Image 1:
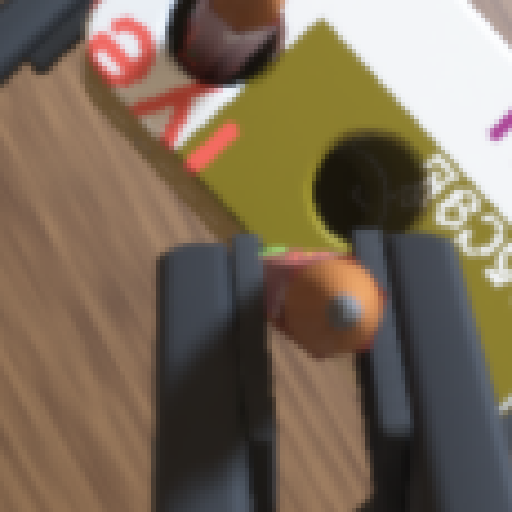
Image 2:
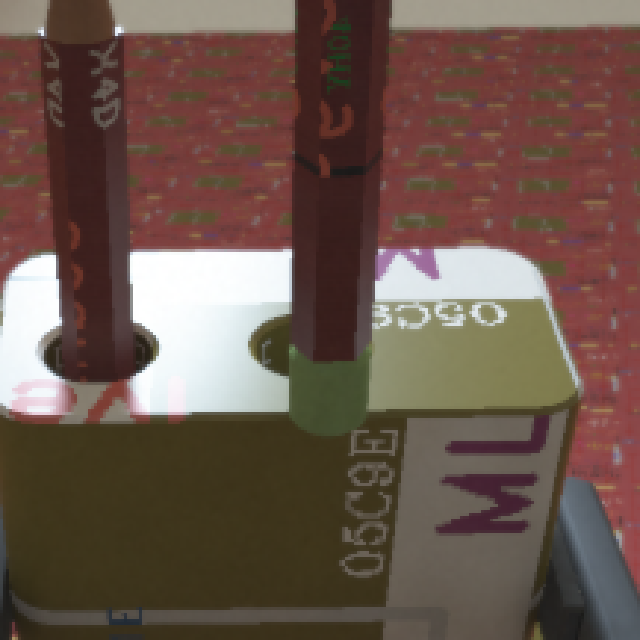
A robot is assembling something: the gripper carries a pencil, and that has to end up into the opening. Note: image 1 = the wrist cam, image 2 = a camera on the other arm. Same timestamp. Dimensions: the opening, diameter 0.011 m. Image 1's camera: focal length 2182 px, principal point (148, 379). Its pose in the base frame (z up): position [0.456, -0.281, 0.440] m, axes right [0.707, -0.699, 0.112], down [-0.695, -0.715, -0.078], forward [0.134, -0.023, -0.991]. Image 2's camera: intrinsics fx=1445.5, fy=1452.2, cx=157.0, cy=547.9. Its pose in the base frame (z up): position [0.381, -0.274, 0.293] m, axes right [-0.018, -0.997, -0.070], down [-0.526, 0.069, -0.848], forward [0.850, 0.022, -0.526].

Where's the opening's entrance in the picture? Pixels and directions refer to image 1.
(368, 191)
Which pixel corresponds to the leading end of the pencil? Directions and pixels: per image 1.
(274, 284)
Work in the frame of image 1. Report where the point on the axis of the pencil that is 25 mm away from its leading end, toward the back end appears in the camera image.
(289, 290)
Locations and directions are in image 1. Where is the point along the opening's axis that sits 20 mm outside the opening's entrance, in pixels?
(399, 185)
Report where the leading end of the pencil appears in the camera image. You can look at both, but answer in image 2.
(327, 419)
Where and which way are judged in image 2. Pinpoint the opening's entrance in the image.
(310, 345)
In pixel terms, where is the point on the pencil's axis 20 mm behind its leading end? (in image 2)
(335, 224)
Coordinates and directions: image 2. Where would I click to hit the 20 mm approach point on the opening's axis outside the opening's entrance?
(321, 154)
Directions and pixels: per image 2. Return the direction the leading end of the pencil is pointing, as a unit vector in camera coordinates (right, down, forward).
[0.05, 0.74, 0.67]
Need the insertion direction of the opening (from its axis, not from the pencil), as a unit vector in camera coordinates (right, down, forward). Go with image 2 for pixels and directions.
[0.02, 0.76, 0.65]
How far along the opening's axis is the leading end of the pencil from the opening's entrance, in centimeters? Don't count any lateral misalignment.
0.03 cm
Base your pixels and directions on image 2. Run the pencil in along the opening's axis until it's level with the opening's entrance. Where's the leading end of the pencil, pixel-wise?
(327, 421)
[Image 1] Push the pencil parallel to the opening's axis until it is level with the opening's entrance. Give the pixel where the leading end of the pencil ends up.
(274, 284)
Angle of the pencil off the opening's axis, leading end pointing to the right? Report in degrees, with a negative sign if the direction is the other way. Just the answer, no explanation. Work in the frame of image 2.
1
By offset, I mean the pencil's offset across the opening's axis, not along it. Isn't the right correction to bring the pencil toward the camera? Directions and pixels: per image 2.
No
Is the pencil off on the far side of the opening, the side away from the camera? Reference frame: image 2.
No
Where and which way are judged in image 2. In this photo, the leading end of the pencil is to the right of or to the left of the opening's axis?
right
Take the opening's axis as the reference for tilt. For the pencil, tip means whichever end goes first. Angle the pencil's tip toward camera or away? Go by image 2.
toward
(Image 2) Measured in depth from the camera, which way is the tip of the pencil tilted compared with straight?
Away from the camera
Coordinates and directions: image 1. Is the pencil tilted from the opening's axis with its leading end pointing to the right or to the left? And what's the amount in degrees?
right, 2 deg
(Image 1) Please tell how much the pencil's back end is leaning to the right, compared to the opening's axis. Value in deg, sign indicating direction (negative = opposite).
-2
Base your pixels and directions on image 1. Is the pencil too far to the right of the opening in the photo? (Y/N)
N
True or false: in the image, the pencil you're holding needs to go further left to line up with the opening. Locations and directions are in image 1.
False
